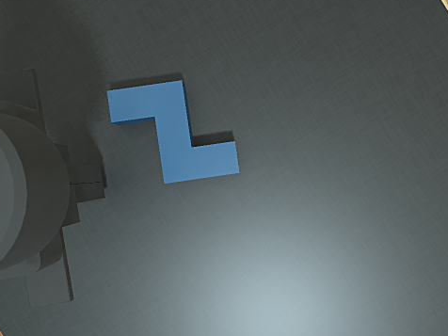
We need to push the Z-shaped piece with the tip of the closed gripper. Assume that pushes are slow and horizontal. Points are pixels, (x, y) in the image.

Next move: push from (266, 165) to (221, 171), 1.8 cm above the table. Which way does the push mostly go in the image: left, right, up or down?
left

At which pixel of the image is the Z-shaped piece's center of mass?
(175, 133)

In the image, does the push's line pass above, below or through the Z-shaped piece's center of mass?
Below it

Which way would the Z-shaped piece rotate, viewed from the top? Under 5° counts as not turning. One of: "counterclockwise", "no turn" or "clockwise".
clockwise
